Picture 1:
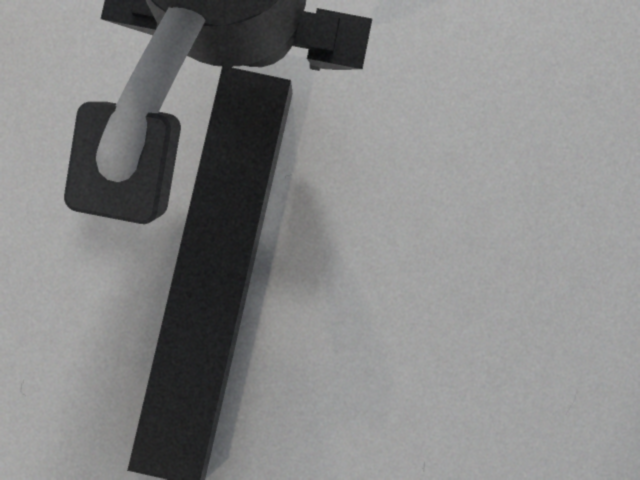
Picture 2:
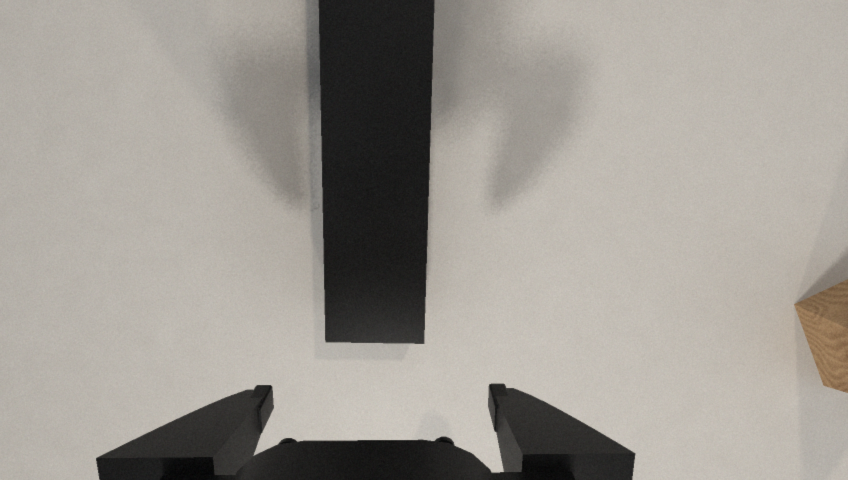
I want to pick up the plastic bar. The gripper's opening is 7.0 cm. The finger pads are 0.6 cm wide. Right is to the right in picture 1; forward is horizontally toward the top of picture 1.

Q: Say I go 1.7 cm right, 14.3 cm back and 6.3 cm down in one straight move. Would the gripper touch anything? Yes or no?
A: Yes
